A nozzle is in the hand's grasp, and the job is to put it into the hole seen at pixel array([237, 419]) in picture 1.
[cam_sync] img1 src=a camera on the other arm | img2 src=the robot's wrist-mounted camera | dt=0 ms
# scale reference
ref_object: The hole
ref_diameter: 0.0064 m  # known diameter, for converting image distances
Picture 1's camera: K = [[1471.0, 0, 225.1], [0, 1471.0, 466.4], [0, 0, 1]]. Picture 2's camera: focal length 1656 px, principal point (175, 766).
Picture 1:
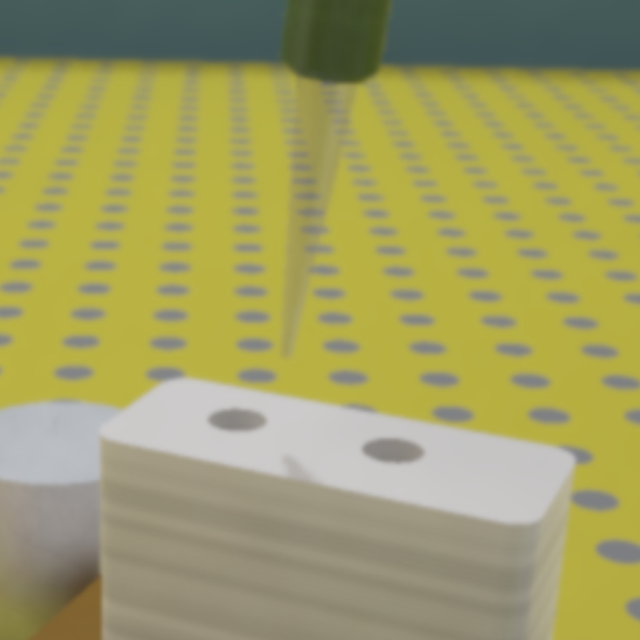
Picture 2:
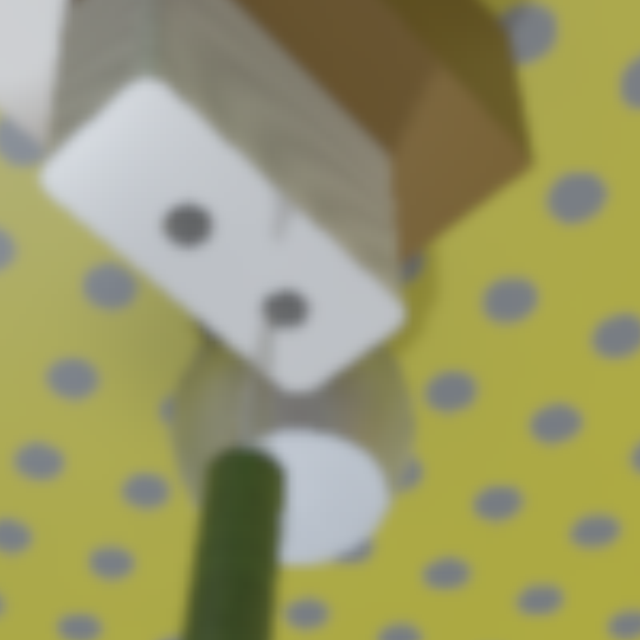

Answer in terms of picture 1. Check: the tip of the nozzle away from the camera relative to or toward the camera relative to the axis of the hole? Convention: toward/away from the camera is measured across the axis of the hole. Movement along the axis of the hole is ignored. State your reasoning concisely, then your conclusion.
Picture 1: leading end at (285, 356), hole at (237, 419)
Picture 2: leading end at (265, 318), hole at (285, 310)
Let g be the gap along the axis, d the offset away from picture 1's camera, and s the offset to the right in picture 1
s ≈ 4.7 mm
In picture 1 it looks 6.4 mm out along the axis: 0.92 g + 0.39 d - 0.01 s = 6.4
In picture 2 it looks -2.3 mm across the axis (right is positive): -0.45 d - 0.89 s = -2.3
Solving: g = 8.8 mm, d = -4.2 mm
Answer: toward

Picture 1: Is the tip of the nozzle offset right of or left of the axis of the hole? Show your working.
Leading end at (285, 356), hole at (237, 419)
Gap along the axis ≈ 8.8 mm
Pushed straight in, it lands at (282, 437)
Its miss has a component of 45.5 px right
Scale that way ≈ 9.71 px/mm
Offset = 45.5 / 9.71 = 4.7 mm
Answer: right
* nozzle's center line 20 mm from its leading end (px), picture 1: (315, 157)
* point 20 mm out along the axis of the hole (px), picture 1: (242, 232)
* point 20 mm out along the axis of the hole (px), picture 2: (288, 420)
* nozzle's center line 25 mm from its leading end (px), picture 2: (249, 456)
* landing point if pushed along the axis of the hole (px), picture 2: (264, 271)

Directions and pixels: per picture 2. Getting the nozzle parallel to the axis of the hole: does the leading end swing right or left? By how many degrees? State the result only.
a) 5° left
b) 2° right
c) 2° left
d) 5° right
a

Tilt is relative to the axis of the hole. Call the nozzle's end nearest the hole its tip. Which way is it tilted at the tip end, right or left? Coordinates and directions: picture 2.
right
